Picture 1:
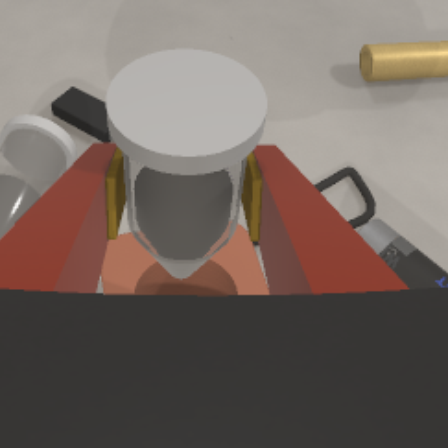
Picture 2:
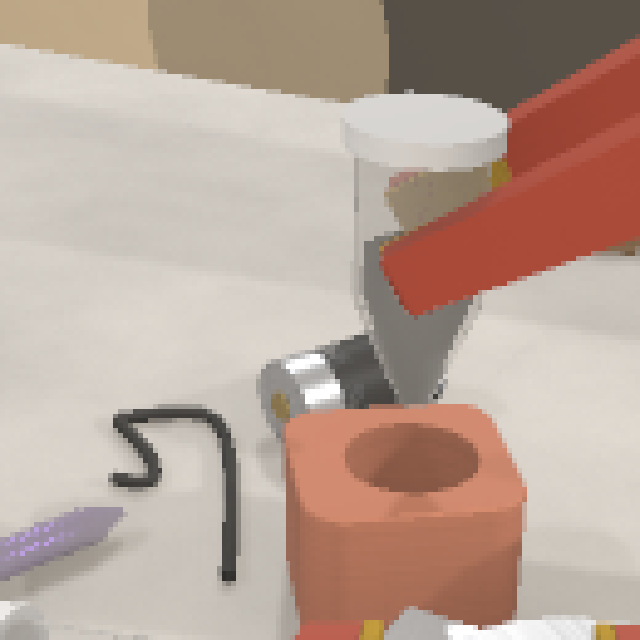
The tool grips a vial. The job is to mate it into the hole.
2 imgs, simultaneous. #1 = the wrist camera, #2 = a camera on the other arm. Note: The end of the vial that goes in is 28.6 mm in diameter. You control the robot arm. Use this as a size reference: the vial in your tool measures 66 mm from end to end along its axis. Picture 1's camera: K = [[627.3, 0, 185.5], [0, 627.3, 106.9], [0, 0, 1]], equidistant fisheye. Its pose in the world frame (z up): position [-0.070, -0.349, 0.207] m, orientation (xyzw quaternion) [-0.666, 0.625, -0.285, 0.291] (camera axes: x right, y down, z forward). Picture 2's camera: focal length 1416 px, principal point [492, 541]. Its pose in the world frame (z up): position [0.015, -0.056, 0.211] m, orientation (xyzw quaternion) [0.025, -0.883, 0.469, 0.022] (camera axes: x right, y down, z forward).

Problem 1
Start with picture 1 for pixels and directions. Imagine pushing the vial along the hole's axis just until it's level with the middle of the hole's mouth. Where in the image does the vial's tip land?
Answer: [180, 296]
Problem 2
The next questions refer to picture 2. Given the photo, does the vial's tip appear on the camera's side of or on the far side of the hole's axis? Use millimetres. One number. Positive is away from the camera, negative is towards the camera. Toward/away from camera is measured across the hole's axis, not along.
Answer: -1.8
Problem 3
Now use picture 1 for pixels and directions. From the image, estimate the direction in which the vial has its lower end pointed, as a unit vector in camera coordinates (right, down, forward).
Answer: [-0.02, 0.74, 0.67]
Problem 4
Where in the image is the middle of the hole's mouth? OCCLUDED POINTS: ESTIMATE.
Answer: [186, 296]
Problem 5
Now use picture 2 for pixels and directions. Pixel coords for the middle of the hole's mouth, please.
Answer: [411, 457]
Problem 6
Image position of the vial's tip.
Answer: [413, 401]
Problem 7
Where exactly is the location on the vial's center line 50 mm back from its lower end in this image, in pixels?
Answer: [422, 191]
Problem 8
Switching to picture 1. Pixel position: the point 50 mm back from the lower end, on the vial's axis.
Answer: [185, 149]
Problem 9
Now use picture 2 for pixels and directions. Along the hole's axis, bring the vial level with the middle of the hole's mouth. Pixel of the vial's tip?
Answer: [411, 461]
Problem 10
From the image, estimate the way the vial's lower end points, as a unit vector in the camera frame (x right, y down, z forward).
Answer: [-0.07, 0.83, 0.55]
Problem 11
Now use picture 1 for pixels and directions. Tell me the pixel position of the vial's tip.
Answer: [180, 268]
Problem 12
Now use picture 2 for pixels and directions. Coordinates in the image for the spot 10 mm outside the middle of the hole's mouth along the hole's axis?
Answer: [412, 420]
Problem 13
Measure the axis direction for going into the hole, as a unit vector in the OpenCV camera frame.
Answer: [-0.06, 0.83, 0.56]
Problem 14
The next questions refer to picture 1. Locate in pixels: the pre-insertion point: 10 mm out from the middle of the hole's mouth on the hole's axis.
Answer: [186, 279]
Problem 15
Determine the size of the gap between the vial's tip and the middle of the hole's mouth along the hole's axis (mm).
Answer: 16.1 mm
